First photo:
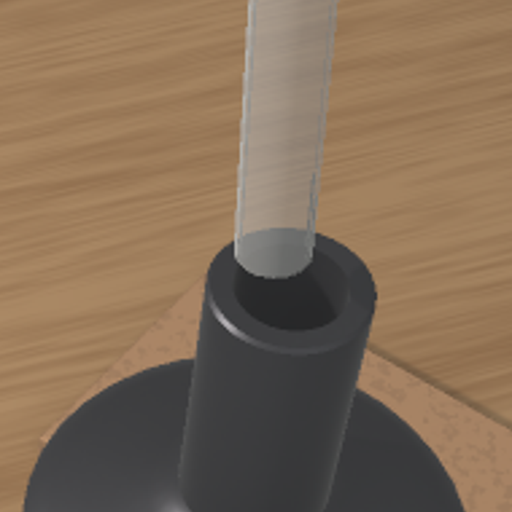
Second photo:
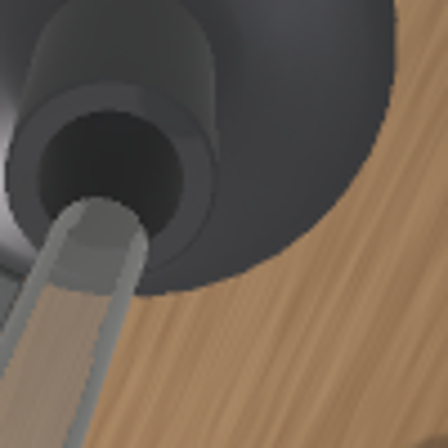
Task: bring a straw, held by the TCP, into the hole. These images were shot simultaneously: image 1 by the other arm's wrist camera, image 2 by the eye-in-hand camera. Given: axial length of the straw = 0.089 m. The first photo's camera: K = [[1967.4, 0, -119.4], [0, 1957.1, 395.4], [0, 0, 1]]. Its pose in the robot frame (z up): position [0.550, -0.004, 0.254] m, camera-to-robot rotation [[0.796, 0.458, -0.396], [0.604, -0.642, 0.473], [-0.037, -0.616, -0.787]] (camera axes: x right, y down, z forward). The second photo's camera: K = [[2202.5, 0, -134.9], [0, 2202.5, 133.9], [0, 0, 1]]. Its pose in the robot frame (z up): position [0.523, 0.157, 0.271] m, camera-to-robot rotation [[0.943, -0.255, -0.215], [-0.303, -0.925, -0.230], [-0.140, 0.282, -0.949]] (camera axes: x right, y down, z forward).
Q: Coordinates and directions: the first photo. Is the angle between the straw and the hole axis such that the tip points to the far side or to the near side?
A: Near side
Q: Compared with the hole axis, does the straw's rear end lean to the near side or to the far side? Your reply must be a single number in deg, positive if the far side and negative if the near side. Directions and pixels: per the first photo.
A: 3
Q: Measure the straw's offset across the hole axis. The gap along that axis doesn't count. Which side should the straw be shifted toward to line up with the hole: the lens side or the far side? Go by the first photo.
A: the far side
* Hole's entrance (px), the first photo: (291,286)
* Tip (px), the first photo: (273,251)
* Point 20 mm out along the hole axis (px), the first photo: (321,131)
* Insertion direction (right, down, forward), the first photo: [0.04, 0.62, 0.79]
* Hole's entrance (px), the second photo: (110,180)
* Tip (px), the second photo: (98,244)
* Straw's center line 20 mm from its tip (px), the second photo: (56,347)
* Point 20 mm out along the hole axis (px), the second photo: (99,274)
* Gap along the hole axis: 6.3 mm
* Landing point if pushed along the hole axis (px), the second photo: (101,216)
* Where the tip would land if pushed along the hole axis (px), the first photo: (265,296)
